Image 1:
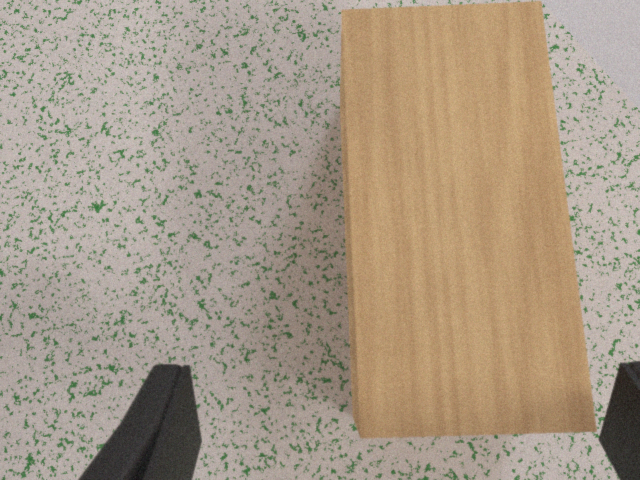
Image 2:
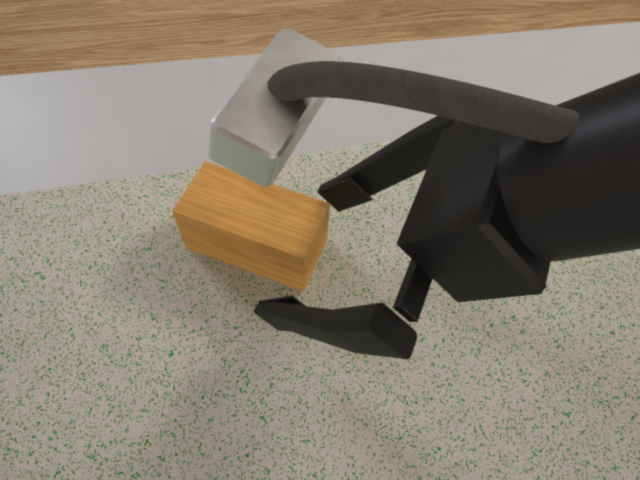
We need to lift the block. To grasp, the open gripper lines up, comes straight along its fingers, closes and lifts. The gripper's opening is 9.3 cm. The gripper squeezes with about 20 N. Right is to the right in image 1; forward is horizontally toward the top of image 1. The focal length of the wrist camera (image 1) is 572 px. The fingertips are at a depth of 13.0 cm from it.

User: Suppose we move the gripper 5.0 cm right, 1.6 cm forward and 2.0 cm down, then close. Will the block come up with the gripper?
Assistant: No.

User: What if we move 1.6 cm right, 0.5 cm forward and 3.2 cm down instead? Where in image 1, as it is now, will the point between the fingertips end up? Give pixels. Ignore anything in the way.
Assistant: (444, 376)
